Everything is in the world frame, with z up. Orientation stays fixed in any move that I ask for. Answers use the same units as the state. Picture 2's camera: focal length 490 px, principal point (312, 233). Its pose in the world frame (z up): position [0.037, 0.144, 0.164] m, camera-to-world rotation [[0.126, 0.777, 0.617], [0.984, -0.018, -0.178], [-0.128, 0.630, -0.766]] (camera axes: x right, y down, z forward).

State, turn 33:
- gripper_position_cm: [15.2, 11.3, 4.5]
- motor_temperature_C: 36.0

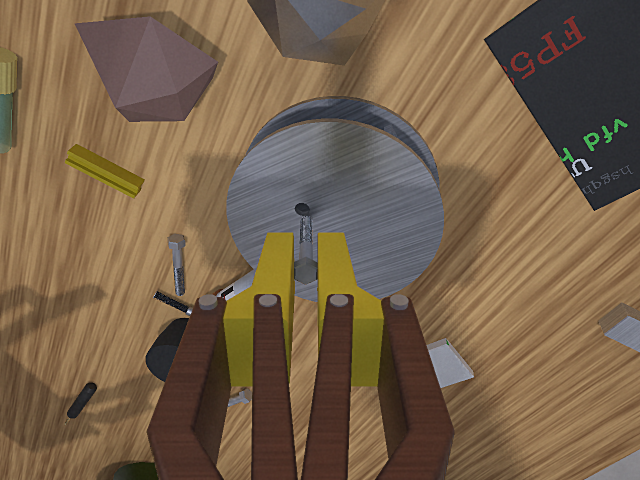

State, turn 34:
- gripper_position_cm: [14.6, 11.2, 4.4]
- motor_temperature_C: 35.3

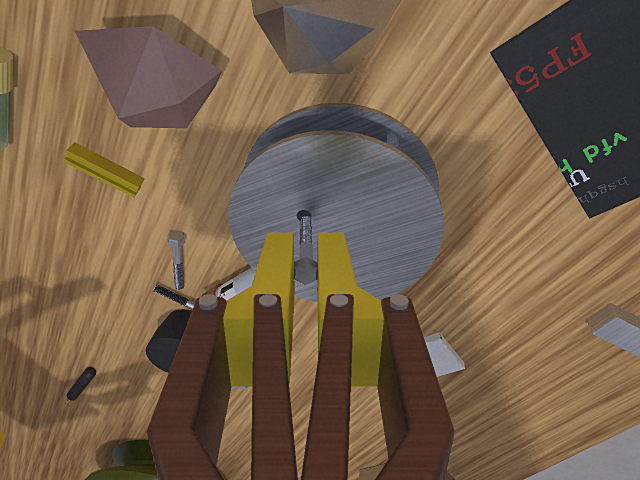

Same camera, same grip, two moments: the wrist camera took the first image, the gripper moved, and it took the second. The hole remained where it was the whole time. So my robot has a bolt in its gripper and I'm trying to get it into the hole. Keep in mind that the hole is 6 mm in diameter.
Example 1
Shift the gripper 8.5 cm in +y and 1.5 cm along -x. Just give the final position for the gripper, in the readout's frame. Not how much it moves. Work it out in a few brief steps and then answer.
Now at [14.6, 11.2, 4.4]
Move by [-1.5, 8.5, 0.0]
x: 14.6 - 1.5 = 13.1
y: 11.2 + 8.5 = 19.7
z: 4.4 + 0.0 = 4.4
Final answer: [13.1, 19.7, 4.4]
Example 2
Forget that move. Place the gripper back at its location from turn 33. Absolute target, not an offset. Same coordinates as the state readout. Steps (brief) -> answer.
Now at [14.6, 11.2, 4.4]
Move by [0.6, 0.1, 0.1]
x: 14.6 + 0.6 = 15.2
y: 11.2 + 0.1 = 11.3
z: 4.4 + 0.1 = 4.5
Final answer: [15.2, 11.3, 4.5]
